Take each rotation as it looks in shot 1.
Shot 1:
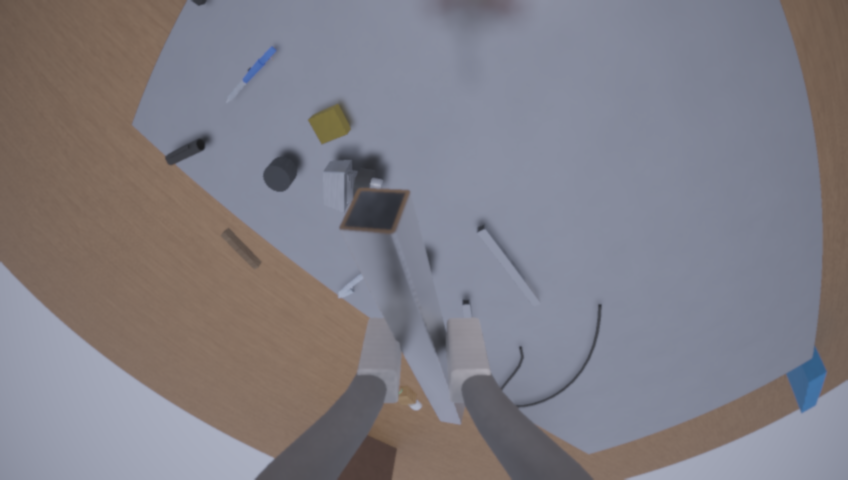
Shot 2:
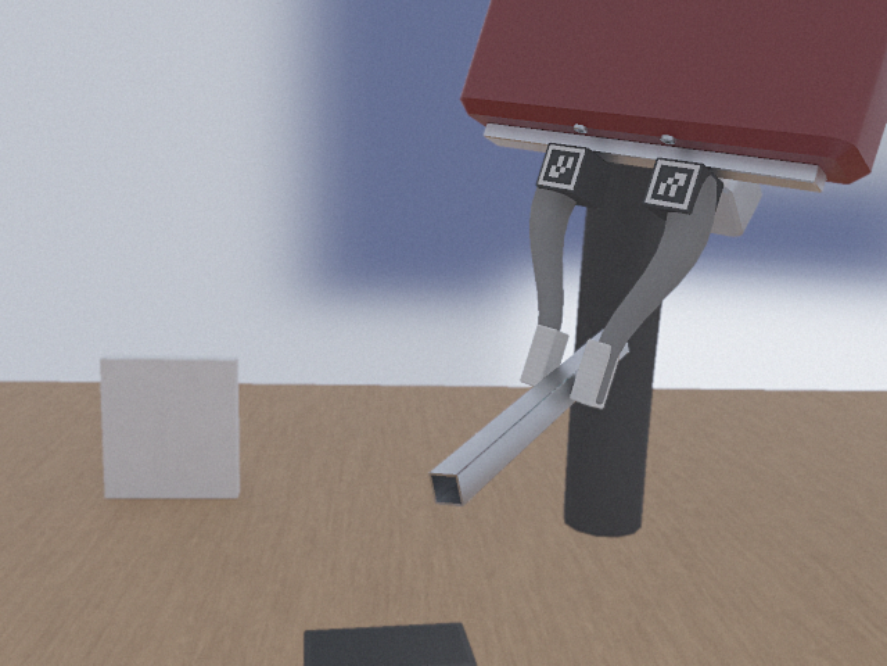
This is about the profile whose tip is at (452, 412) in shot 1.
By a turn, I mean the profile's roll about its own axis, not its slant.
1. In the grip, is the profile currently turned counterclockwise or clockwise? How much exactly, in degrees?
Clockwise, 14°
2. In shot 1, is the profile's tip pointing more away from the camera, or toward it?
Away
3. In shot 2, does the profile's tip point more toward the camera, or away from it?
Toward
